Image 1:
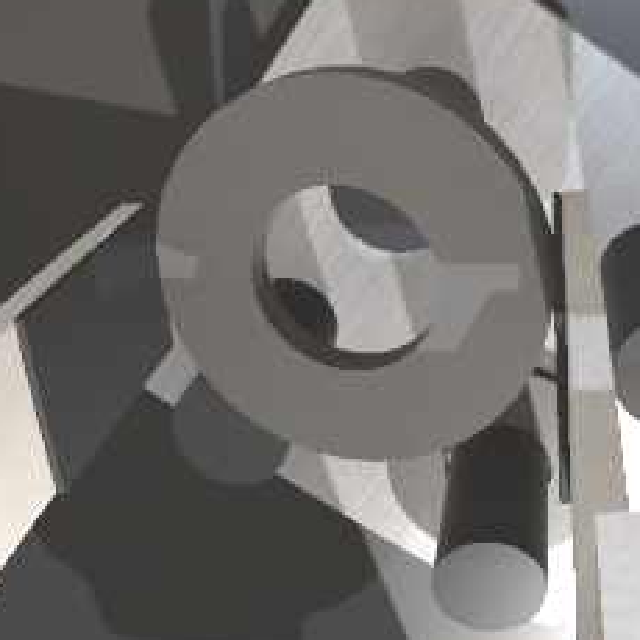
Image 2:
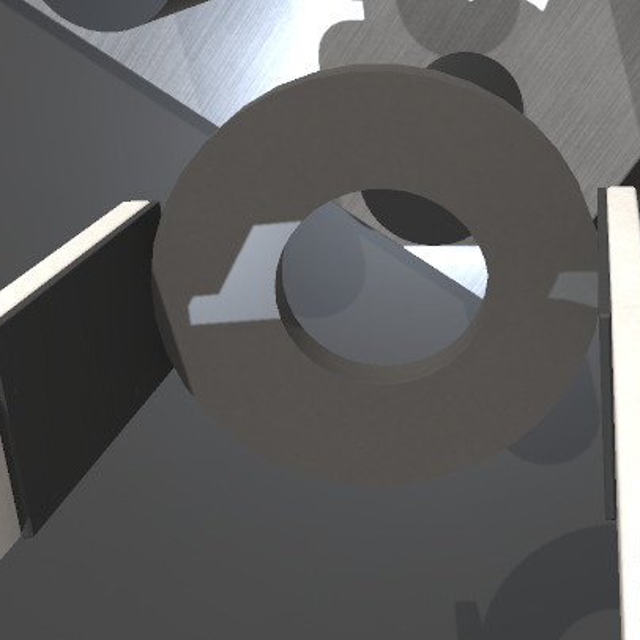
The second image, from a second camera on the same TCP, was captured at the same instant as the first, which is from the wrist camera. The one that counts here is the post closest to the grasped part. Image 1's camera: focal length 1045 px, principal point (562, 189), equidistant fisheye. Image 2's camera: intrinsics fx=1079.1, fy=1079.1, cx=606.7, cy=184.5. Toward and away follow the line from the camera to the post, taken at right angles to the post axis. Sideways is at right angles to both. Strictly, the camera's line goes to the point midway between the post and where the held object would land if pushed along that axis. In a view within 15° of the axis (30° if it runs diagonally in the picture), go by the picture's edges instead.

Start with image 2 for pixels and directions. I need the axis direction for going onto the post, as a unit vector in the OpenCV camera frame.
[-0.01, -0.29, 0.96]

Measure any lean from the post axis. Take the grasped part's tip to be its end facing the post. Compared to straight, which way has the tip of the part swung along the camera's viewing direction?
Away from the camera

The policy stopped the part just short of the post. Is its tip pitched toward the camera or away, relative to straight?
Its tip is pitched away from the camera.

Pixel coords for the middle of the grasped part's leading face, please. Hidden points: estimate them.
(386, 273)

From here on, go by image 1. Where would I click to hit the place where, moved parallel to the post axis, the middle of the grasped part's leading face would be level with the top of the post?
(396, 181)

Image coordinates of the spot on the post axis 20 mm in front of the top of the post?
(377, 228)

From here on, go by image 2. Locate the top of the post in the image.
(431, 177)

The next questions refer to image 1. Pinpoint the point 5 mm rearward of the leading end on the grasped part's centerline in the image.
(343, 280)

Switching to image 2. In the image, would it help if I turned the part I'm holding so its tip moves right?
Yes

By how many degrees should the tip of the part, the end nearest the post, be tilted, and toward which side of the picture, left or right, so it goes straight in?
5.9° to the right

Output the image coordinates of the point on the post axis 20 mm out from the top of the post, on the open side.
(409, 219)

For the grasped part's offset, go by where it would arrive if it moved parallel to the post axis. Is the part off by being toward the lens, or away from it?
Away from the lens, 0.9 mm.

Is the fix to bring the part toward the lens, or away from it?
Toward the lens, 0.9 mm.

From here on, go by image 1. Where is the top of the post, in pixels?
(396, 187)

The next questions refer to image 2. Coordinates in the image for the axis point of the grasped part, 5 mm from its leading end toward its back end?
(383, 288)

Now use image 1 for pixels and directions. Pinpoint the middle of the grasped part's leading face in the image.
(355, 265)

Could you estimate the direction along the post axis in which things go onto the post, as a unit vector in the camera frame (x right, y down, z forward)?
[-0.01, -0.29, 0.96]

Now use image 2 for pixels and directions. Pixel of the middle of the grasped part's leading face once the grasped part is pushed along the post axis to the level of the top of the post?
(431, 183)
